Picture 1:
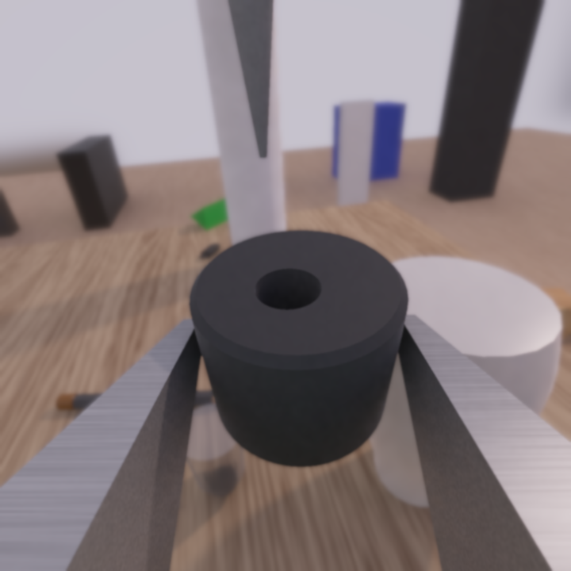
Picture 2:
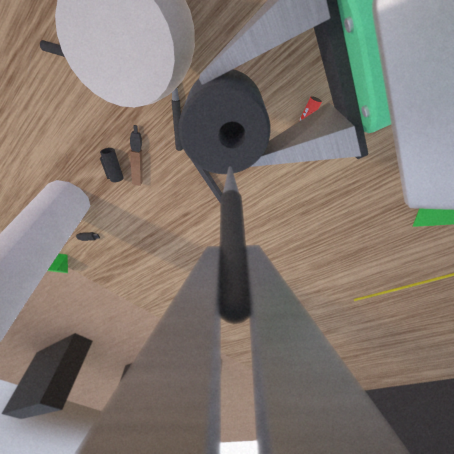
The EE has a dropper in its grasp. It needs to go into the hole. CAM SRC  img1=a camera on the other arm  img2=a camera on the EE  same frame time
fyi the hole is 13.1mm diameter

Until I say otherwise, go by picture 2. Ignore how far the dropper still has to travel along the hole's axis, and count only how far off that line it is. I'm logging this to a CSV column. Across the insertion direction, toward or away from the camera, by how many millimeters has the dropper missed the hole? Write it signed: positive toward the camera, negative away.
-4

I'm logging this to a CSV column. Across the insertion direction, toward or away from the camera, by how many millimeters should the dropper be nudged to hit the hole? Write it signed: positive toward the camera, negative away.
4

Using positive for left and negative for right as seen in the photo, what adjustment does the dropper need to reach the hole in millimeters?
-1 mm
